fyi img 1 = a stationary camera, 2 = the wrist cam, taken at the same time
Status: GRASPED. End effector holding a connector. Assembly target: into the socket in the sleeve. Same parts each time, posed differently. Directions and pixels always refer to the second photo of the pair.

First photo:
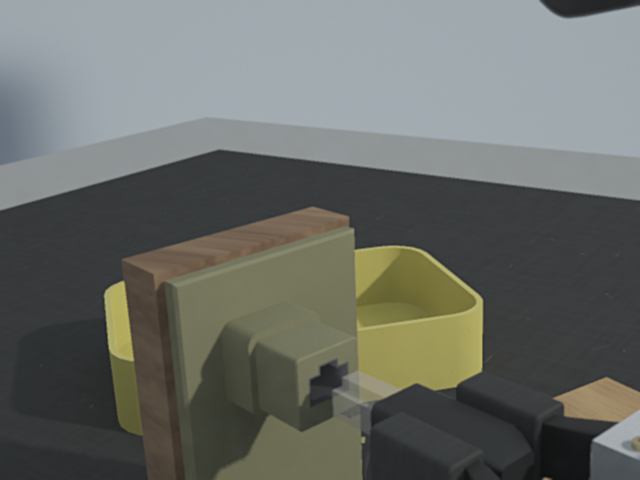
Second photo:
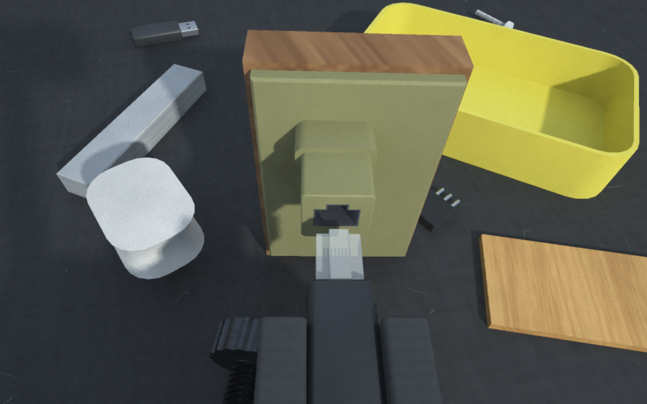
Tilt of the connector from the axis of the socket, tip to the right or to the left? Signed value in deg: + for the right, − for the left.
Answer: 0

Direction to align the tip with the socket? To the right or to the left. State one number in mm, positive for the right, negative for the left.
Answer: 0.0

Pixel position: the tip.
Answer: (337, 240)

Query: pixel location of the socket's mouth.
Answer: (336, 217)

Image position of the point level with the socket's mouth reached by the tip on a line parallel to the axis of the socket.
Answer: (336, 217)

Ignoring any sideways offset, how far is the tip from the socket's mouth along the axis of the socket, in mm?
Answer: 7.5 mm

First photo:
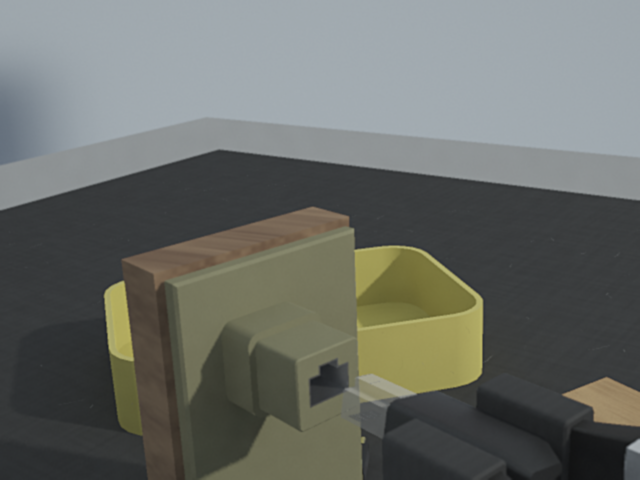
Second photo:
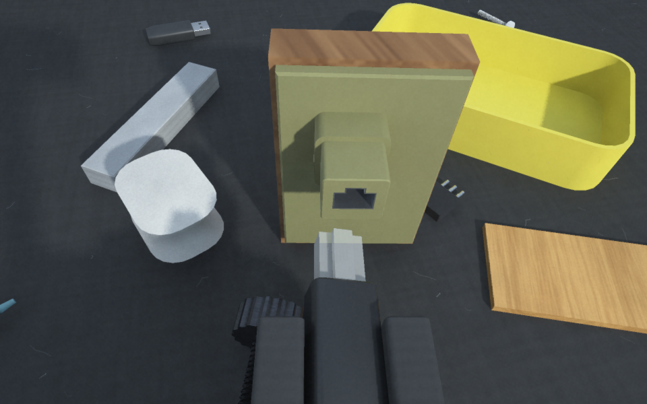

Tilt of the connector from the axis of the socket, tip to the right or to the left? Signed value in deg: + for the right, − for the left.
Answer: 0

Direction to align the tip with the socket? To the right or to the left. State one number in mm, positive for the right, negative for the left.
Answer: 5.4

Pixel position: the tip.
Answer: (337, 240)

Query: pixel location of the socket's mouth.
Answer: (353, 201)

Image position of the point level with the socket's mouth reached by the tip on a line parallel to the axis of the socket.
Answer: (335, 190)

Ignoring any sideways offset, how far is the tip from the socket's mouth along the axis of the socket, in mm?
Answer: 17.7 mm
